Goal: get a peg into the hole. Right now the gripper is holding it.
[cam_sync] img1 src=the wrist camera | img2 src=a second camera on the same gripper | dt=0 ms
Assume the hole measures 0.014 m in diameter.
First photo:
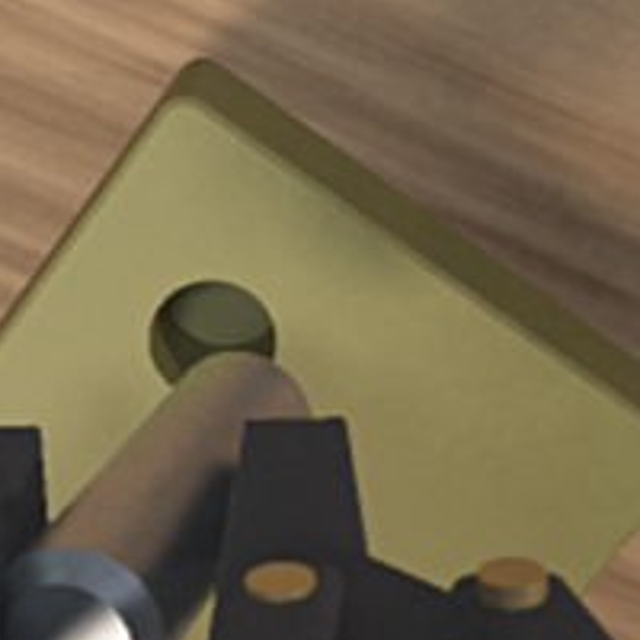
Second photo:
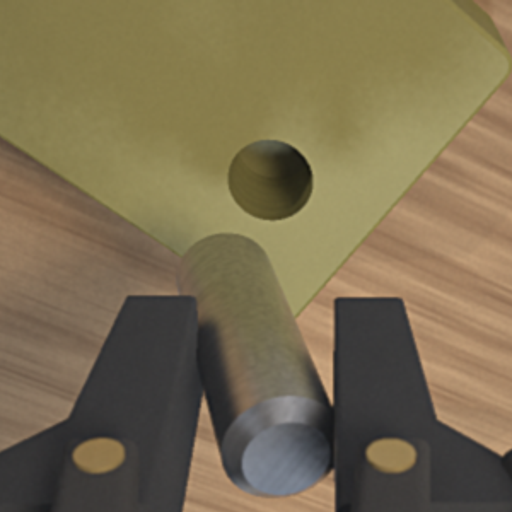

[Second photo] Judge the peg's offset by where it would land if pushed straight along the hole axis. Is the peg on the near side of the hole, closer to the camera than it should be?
No

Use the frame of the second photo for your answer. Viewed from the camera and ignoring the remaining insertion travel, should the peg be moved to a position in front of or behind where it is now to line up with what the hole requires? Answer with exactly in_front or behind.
in_front

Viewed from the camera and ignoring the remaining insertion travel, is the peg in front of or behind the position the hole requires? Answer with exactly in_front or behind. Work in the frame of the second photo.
behind

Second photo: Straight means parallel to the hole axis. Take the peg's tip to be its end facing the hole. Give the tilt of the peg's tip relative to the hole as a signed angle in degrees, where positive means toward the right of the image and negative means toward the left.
-13°

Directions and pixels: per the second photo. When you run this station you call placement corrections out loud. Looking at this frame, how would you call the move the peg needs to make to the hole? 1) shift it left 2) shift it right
2

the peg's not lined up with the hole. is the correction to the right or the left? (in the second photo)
to the right

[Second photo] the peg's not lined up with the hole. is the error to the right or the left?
to the left
